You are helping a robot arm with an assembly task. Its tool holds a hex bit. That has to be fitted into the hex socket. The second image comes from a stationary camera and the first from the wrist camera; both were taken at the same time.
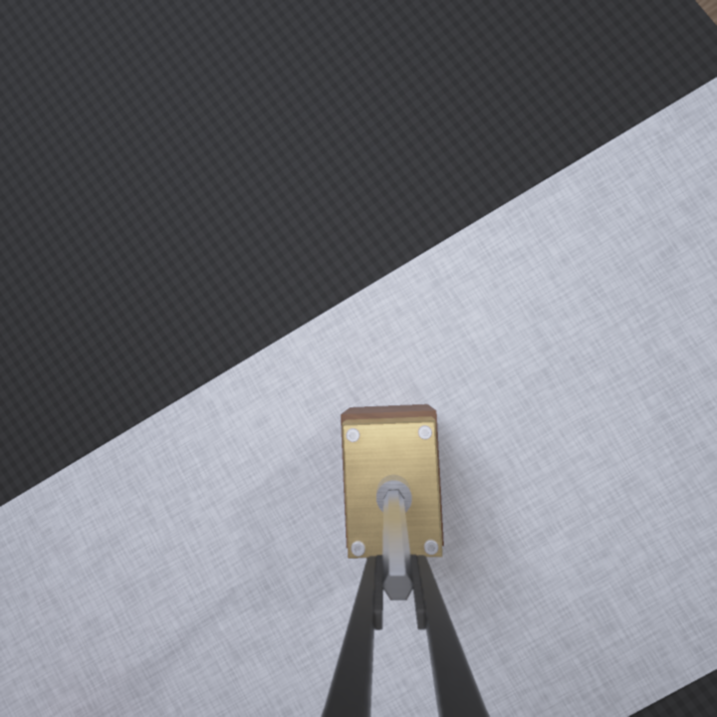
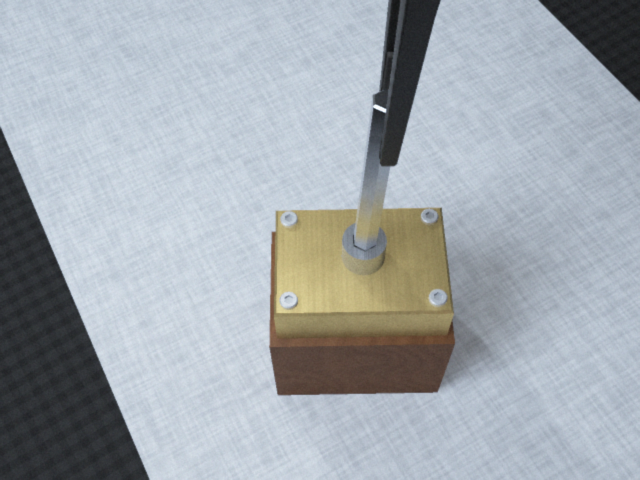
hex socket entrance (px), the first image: (394, 498)
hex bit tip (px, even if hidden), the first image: (393, 498)
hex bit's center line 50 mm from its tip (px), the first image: (396, 546)
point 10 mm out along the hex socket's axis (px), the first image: (394, 504)
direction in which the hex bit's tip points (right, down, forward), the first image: [0.07, 0.00, 1.00]
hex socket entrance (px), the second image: (364, 240)
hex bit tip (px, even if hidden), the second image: (364, 240)
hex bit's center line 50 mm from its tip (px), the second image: (377, 157)
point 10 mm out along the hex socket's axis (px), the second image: (365, 226)
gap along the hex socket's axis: 0 mm
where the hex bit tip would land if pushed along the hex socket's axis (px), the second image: (364, 240)
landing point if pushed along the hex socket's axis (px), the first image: (393, 498)
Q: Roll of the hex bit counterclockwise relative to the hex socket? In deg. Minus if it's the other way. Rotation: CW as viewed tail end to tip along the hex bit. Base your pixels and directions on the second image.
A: 0.0
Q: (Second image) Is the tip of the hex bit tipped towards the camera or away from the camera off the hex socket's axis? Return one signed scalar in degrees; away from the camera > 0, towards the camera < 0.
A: -0.6
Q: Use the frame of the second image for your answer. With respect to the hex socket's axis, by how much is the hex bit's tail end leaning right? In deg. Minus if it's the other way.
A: 2.3
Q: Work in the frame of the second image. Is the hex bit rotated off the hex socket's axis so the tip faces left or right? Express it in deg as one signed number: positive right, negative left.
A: -2.3
